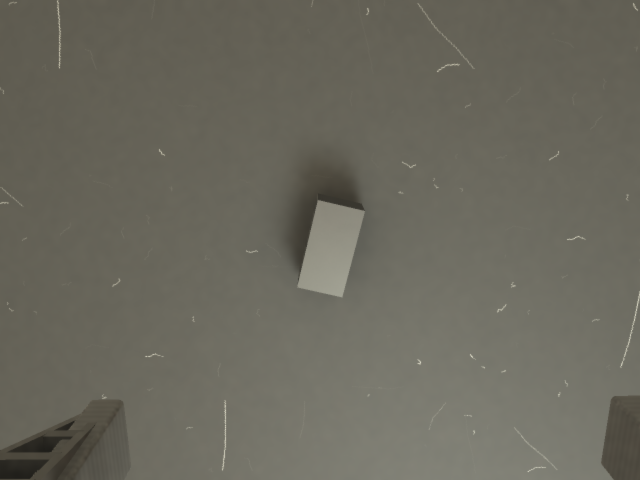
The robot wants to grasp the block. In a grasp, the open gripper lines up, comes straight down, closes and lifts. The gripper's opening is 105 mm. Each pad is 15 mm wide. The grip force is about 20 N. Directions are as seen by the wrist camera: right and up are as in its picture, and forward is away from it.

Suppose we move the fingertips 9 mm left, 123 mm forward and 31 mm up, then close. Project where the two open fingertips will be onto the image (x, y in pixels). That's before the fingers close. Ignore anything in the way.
(208, 264) and (435, 263)

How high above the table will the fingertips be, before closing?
29 mm

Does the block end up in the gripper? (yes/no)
no
